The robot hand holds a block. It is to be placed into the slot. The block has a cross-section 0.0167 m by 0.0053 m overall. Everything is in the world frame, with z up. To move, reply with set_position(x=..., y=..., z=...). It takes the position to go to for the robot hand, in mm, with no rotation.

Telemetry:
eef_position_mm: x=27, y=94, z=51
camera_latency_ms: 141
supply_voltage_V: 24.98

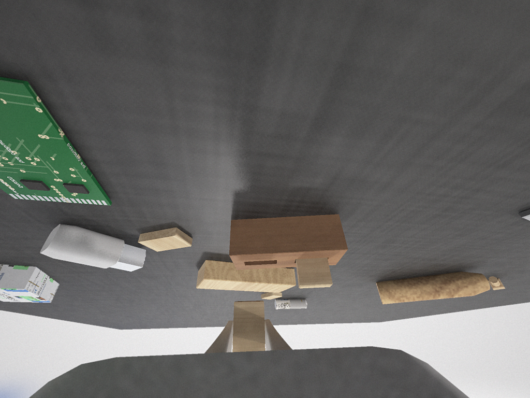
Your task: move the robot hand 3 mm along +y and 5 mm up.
set_position(x=27, y=97, z=56)
